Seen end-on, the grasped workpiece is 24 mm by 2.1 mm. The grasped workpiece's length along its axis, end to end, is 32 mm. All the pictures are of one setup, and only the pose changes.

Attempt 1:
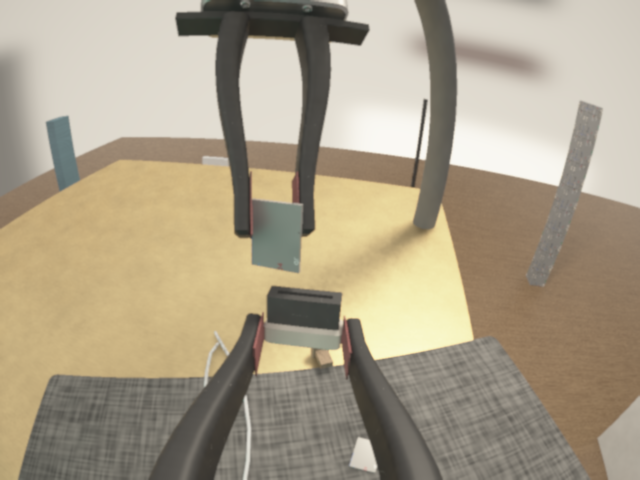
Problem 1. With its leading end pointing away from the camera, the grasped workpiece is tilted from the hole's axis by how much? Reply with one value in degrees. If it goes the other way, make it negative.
0

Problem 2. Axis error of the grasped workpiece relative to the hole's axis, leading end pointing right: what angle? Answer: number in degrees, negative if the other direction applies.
0

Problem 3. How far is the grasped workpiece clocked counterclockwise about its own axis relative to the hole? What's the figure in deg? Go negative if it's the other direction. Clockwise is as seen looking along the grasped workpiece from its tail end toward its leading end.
-11

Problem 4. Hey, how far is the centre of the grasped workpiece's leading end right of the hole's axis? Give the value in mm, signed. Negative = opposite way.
-13.8

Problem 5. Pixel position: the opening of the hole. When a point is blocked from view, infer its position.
[305, 294]

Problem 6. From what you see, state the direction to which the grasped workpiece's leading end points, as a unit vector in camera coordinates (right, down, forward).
[-0.06, 0.94, 0.33]

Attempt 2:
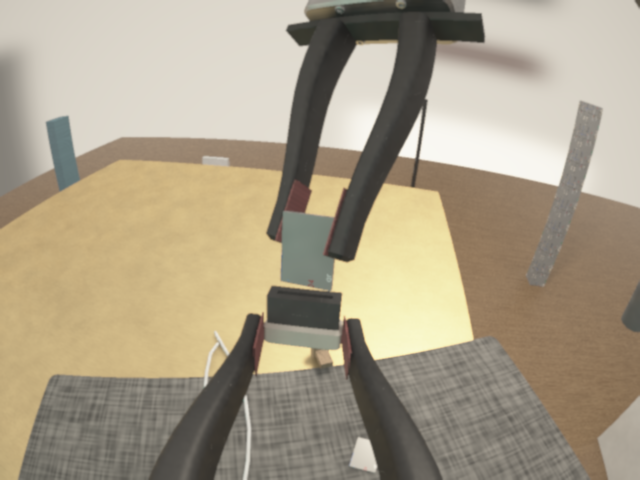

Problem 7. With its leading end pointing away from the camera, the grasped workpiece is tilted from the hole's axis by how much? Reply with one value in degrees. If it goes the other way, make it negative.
-5

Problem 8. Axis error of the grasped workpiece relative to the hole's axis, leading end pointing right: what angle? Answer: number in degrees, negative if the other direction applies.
-1

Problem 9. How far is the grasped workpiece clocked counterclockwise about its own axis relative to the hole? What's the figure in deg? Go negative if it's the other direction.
-14

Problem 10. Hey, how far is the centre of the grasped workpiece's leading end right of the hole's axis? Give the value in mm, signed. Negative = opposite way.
0.2

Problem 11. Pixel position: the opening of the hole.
[305, 294]

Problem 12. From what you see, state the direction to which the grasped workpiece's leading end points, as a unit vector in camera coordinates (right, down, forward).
[-0.07, 0.97, 0.24]

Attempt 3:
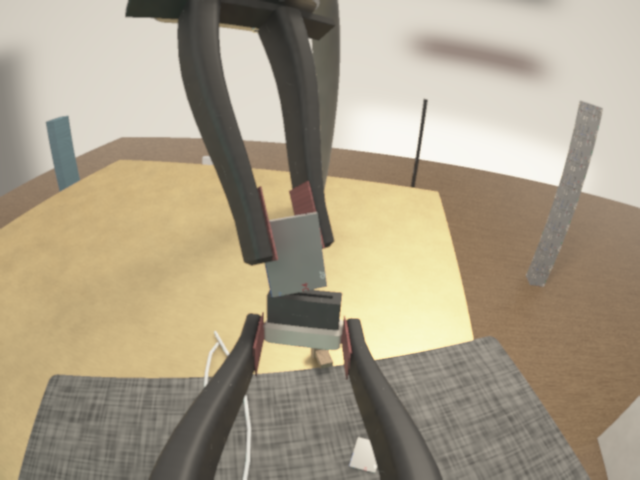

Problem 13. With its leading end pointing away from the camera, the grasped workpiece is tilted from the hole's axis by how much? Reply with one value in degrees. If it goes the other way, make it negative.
-3

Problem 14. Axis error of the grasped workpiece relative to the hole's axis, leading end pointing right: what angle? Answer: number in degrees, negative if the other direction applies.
10

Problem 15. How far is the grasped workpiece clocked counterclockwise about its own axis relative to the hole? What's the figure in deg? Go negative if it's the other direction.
17

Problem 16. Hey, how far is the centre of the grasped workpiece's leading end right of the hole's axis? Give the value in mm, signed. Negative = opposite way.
-2.6

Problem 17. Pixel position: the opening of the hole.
[305, 294]

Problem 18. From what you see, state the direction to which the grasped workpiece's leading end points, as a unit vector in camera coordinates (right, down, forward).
[0.13, 0.95, 0.29]

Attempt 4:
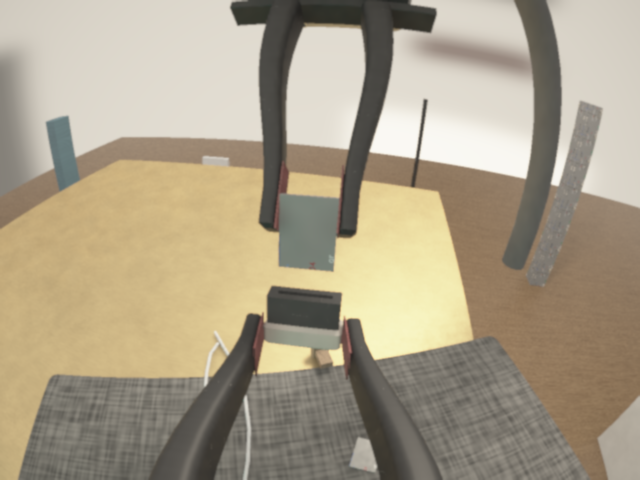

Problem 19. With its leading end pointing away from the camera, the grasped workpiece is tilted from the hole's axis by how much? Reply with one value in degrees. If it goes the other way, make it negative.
0

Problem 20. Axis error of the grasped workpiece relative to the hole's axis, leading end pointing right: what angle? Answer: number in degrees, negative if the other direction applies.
0

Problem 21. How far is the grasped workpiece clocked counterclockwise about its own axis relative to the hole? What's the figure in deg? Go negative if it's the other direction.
0

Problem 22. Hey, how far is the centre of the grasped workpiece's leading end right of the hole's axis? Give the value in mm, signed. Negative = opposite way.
0.0

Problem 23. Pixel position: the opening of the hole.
[305, 294]

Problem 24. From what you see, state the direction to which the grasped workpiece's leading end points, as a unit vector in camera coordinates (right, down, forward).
[-0.06, 0.94, 0.33]

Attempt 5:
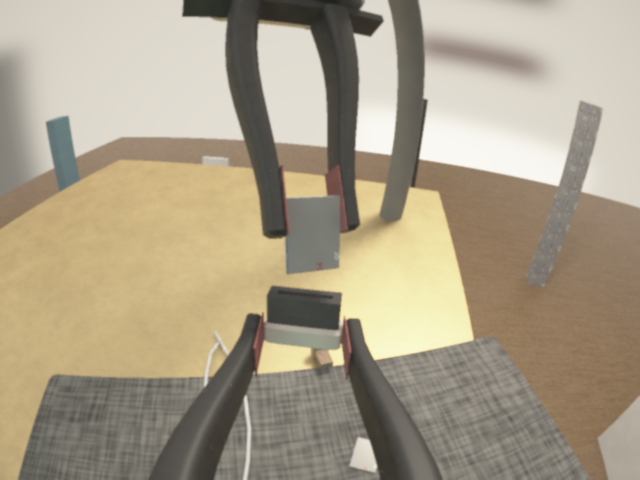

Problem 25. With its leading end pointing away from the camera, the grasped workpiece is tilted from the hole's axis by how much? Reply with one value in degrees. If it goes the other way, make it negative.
-7

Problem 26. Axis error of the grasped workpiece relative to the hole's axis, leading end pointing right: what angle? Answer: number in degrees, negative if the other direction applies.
4

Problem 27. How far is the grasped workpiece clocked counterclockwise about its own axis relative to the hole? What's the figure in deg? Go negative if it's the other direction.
27

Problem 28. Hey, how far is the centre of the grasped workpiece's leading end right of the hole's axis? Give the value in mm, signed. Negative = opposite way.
3.1

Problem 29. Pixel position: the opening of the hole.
[305, 294]

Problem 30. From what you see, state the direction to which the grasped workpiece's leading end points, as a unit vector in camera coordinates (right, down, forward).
[0.01, 0.98, 0.21]
